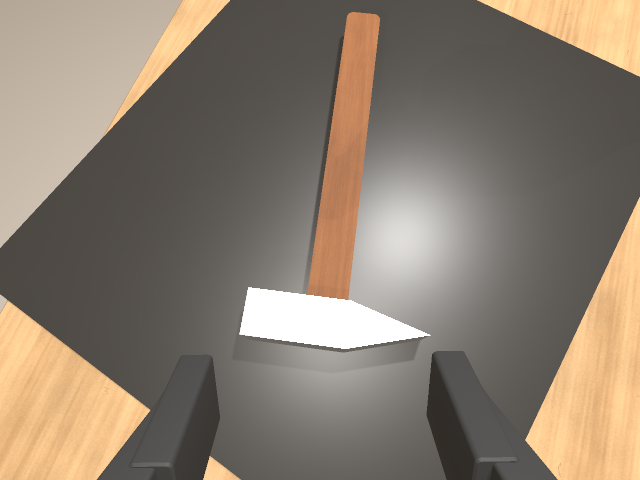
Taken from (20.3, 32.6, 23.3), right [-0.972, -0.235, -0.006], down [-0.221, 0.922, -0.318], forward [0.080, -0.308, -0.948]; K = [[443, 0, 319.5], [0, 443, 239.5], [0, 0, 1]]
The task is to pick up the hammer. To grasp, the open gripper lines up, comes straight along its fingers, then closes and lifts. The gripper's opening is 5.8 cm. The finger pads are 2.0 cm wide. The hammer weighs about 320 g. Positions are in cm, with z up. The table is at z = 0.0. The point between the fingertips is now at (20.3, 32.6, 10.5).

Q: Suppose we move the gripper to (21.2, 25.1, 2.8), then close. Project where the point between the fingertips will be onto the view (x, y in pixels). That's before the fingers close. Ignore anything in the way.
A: (340, 226)

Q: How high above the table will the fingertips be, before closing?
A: 2.8 cm

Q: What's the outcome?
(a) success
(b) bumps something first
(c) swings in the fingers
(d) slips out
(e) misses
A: e

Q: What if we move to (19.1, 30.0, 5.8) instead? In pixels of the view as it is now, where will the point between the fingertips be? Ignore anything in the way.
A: (367, 327)

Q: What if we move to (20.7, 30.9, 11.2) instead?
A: (323, 320)

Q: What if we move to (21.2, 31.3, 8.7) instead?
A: (306, 340)

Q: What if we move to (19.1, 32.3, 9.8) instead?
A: (365, 385)
